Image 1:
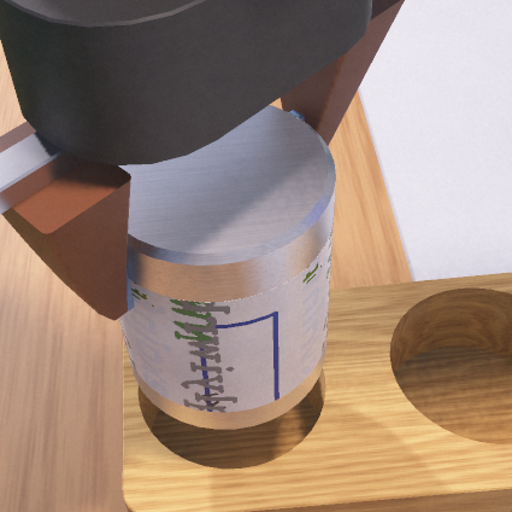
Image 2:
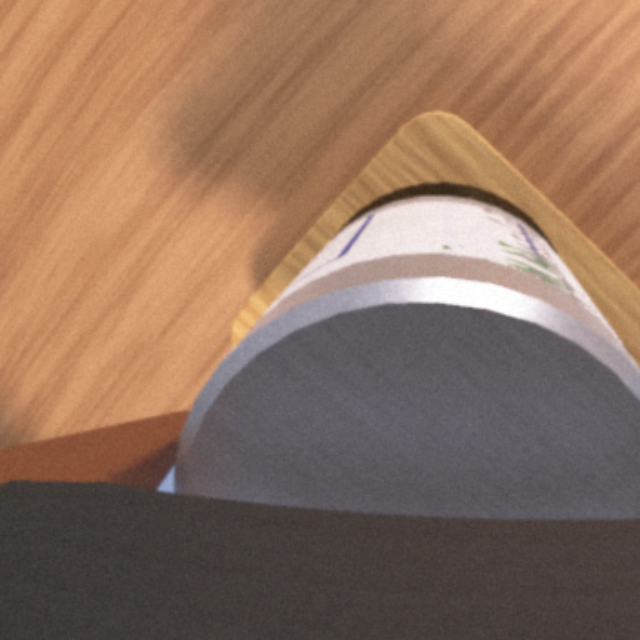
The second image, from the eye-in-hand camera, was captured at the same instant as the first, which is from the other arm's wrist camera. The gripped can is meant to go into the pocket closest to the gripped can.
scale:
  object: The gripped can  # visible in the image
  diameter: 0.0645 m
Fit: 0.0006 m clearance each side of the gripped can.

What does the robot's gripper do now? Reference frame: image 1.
It's lined up and straight, so push it straight in.
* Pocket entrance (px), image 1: [231, 383]
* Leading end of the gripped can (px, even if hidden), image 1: [227, 346]
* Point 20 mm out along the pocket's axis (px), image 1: [228, 349]
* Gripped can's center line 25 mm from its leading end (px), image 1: [222, 298]
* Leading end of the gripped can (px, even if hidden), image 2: [438, 339]
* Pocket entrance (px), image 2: [440, 312]
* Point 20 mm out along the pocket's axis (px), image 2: [439, 336]
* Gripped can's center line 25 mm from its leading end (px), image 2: [436, 380]
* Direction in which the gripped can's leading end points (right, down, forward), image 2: [-0.02, -0.20, 0.98]
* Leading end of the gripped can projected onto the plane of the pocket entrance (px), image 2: [439, 312]
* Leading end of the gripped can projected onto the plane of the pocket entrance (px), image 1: [230, 384]
